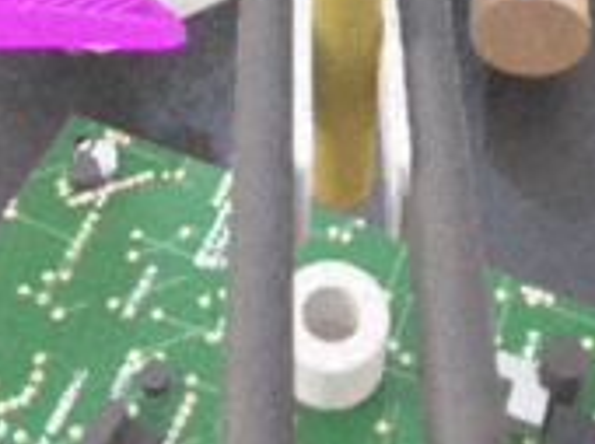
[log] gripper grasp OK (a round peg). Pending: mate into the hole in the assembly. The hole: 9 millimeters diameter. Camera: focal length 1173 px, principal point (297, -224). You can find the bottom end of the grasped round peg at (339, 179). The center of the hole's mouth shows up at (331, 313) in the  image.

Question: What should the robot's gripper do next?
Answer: Move the round peg 3.5 mm farther from the camera. Then slide it straight in.
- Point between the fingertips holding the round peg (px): (343, 12)
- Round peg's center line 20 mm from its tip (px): (343, 73)
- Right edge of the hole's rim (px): (362, 315)
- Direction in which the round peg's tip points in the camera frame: [0.00, 0.80, 0.60]
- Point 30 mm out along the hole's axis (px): (335, 191)
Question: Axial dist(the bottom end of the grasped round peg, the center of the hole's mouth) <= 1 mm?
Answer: No
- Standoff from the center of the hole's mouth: 37.7 mm
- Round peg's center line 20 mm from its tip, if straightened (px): (343, 73)
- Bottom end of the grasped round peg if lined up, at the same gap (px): (336, 154)
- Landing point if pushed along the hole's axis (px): (334, 337)
